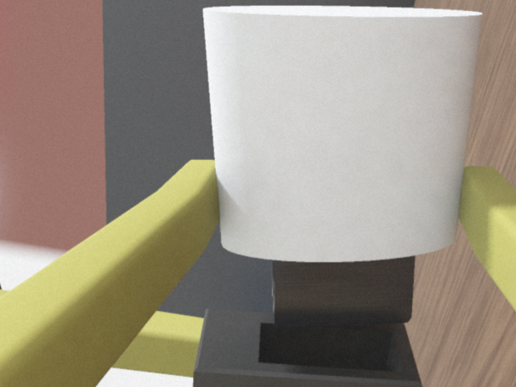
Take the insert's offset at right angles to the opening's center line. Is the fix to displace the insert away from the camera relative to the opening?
No
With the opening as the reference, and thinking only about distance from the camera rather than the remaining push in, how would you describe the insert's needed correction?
Closer to the camera
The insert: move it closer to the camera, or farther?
Closer
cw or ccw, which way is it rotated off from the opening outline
ccw
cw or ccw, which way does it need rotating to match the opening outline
cw
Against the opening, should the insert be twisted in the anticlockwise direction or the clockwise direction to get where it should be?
clockwise
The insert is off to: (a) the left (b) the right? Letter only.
b
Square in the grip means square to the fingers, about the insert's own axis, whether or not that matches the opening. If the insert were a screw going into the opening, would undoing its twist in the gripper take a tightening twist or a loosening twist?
It would take a tightening twist of 8 degrees.
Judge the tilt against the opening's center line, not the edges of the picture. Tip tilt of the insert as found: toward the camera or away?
As found, the tip is tilted 2° toward the camera.
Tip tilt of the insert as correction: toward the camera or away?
As correction, the tip should be tilted 2° away from the camera.
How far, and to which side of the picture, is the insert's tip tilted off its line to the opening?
7° to the right
